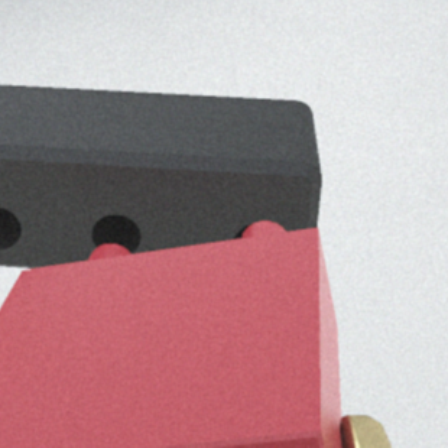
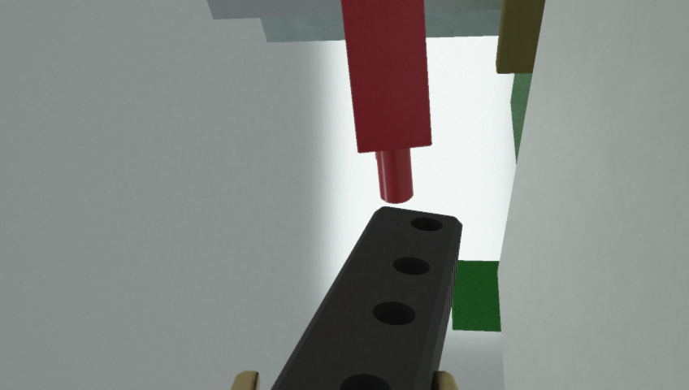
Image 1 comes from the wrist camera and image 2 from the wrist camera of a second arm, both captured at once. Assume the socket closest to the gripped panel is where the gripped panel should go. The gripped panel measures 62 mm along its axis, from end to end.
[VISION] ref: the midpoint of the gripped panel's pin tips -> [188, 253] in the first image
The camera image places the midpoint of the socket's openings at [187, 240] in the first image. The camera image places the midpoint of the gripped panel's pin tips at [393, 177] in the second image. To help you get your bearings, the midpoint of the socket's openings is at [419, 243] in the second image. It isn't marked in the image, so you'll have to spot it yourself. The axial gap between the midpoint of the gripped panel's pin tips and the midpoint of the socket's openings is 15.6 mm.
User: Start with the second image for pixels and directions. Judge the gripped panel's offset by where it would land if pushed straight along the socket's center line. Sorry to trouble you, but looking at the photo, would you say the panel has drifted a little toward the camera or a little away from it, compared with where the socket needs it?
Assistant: away
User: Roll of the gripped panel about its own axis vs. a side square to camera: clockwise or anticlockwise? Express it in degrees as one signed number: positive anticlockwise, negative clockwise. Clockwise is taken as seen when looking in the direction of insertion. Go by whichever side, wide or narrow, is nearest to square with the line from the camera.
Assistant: 2
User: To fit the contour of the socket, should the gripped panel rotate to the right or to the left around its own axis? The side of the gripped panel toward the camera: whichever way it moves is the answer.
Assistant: Left
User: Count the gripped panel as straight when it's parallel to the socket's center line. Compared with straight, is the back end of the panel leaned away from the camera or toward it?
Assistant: Toward the camera
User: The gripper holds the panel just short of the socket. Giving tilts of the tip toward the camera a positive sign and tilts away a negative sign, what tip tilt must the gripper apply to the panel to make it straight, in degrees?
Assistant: +3°
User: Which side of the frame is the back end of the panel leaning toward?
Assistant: Left
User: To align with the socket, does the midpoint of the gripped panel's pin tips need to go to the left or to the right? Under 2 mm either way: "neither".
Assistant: Right
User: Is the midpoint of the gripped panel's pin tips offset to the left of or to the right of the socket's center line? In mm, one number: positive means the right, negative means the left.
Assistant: -7.6
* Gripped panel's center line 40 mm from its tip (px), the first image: [150, 397]
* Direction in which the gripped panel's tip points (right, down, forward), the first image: [0.16, -0.29, 0.94]
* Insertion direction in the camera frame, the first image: [0.09, -0.43, 0.90]
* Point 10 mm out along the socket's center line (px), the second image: [423, 204]
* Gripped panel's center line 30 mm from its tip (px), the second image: [382, 47]
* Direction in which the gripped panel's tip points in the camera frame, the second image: [0.11, 0.91, 0.40]
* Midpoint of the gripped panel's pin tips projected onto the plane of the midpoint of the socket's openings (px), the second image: [388, 237]
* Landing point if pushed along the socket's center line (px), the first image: [191, 200]
